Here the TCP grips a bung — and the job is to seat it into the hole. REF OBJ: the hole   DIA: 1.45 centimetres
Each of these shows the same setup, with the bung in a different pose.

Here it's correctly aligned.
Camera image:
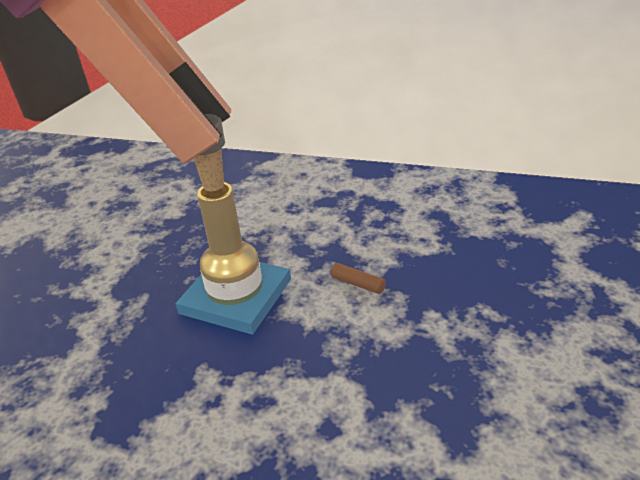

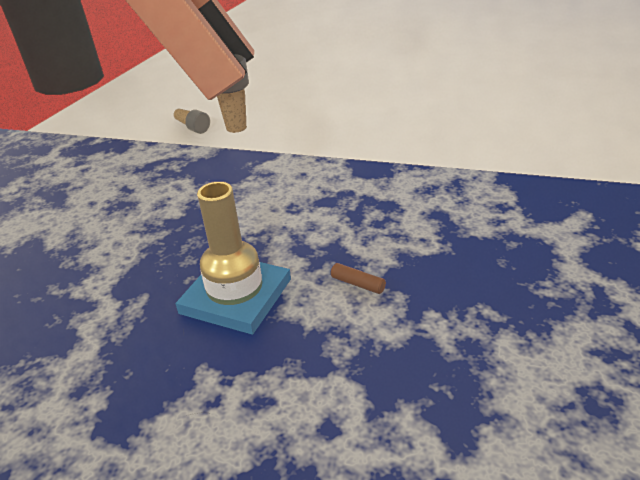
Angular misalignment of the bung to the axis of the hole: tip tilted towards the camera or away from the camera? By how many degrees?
0 deg

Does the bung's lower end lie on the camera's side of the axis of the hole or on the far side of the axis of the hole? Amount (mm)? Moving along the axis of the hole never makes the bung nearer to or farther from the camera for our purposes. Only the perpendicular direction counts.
Far side, 17 mm

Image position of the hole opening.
(214, 190)

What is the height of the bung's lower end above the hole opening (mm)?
24 mm

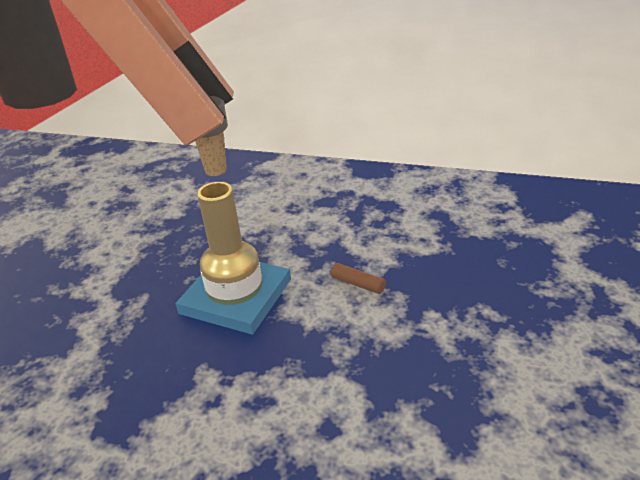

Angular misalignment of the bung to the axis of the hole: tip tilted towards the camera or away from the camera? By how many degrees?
0 deg

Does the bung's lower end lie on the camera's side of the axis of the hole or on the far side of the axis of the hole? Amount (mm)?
Camera's side, 2 mm

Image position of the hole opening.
(214, 190)

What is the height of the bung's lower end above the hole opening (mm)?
12 mm

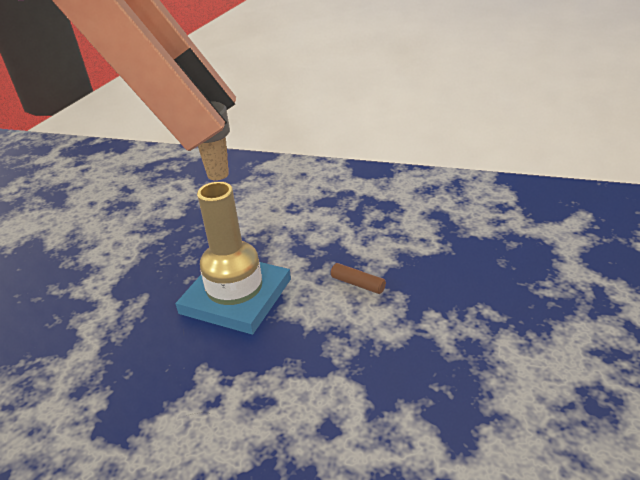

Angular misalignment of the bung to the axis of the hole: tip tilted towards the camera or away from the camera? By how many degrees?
0 deg

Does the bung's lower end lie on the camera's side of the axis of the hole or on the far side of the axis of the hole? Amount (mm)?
Camera's side, 1 mm

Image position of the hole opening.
(214, 190)

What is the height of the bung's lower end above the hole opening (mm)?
9 mm

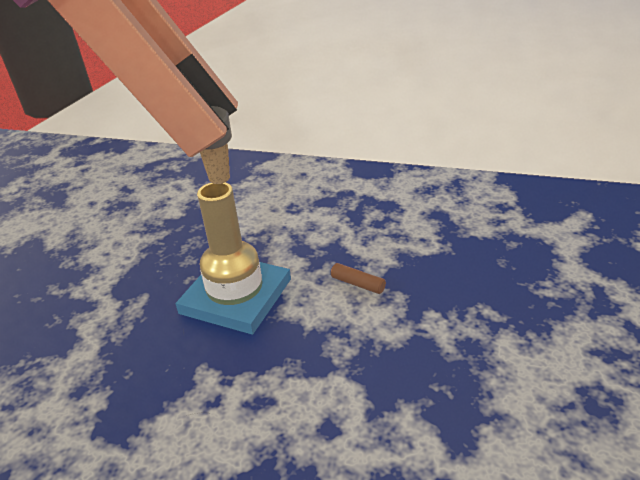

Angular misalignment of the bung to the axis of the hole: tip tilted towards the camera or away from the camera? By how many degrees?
Away, 5 deg

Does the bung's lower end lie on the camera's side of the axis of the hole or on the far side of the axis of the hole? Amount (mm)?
Camera's side, 1 mm

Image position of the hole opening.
(214, 190)

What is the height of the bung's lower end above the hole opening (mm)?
7 mm

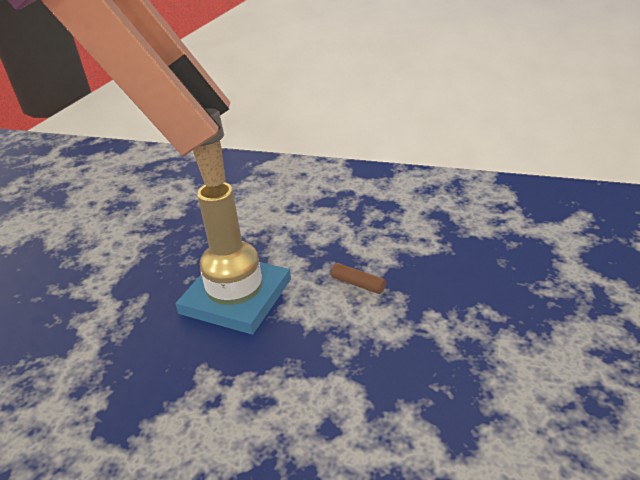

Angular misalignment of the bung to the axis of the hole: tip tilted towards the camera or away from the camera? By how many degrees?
Towards, 9 deg

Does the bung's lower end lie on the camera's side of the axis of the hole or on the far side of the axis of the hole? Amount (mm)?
Camera's side, 1 mm

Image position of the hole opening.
(214, 190)

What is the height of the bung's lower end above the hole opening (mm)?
5 mm

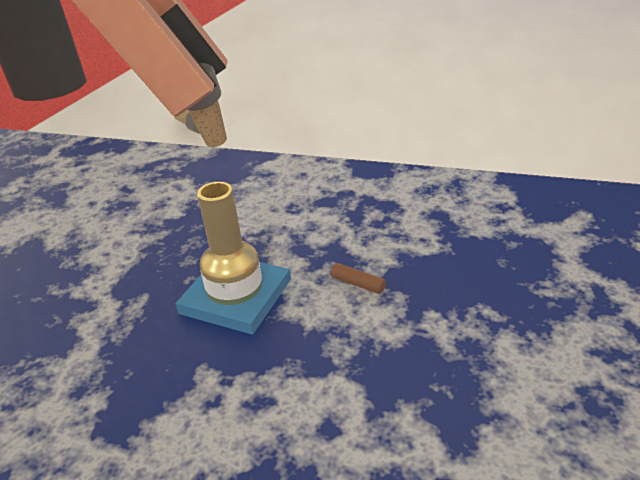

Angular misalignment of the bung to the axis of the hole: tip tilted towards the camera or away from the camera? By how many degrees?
Away, 7 deg

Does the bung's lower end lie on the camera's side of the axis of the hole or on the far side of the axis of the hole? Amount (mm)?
Camera's side, 7 mm

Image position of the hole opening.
(214, 190)

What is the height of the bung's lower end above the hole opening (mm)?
31 mm

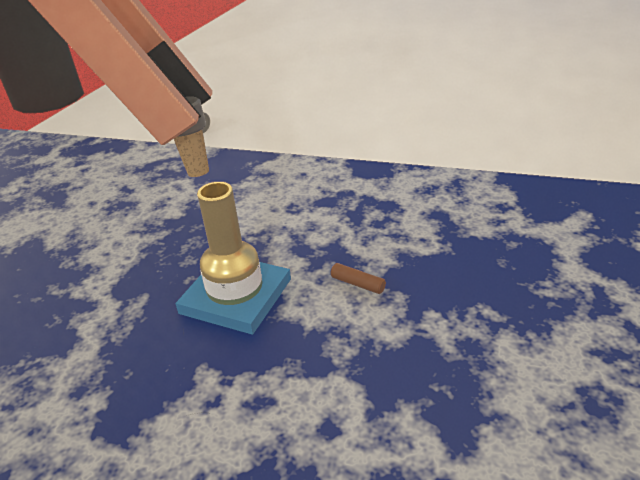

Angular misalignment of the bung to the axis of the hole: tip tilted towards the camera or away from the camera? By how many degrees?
Towards, 7 deg

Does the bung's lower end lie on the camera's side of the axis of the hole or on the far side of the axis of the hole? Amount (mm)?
Camera's side, 3 mm

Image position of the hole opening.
(214, 190)

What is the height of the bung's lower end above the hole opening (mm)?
13 mm
